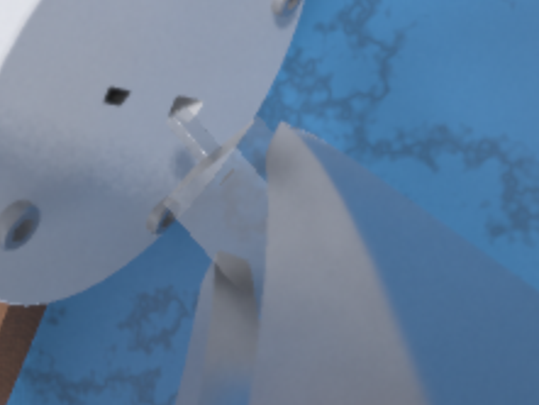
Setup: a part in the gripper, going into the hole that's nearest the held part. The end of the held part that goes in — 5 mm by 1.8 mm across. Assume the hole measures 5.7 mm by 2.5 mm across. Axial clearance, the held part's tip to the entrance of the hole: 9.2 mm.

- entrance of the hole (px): (116, 96)
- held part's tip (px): (175, 114)
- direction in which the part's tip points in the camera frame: [-0.65, -0.76, -0.06]
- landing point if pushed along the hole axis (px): (120, 78)
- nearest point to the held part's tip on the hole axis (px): (169, 133)

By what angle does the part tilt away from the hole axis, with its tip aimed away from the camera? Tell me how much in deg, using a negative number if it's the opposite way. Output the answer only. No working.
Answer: -26

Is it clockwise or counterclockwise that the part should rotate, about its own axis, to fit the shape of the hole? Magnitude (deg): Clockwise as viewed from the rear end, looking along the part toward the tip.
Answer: Can't tell exactly from this view: somewhere between 35° clockwise and 7° clockwise. A closer look or another angle would help.

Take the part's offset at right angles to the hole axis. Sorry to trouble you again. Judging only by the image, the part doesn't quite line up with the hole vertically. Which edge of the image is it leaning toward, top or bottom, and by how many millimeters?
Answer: Top, 2.3 mm

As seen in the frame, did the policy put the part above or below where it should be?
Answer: Above

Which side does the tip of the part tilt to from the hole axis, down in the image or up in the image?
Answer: up

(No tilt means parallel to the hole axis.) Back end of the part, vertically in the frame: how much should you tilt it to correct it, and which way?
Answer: 15°, up

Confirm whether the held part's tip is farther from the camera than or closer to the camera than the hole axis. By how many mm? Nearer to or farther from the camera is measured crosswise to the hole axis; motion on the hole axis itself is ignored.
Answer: closer, 1.8 mm

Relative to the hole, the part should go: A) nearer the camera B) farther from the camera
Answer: B
